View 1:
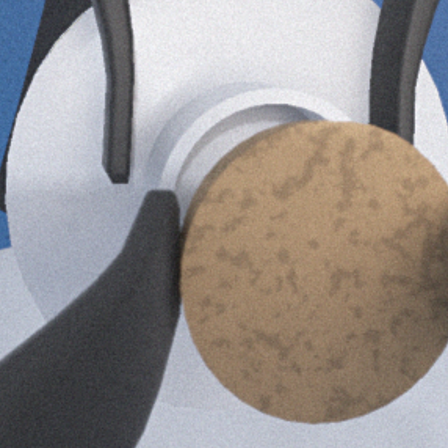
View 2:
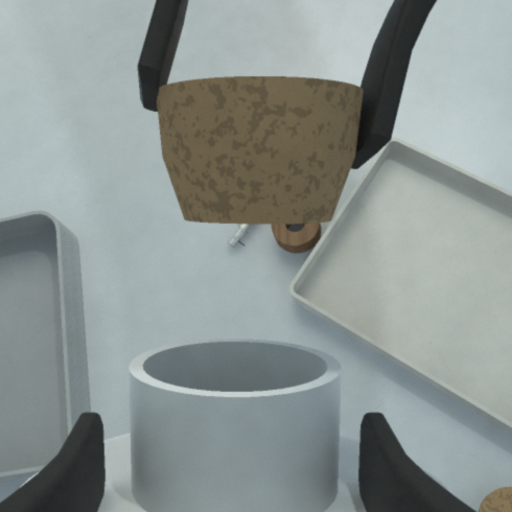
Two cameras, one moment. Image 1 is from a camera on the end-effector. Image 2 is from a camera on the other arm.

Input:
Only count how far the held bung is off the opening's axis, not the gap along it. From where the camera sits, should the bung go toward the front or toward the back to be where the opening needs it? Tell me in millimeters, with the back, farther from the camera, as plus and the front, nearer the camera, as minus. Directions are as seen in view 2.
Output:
+0.6 mm

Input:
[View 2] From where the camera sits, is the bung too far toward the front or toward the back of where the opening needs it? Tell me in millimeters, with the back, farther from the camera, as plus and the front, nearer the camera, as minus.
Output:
-0.6 mm

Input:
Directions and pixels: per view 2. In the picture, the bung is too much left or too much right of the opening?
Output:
Too much right

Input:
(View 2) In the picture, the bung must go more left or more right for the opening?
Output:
More left

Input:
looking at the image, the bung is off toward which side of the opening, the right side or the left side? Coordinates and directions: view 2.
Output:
the right side
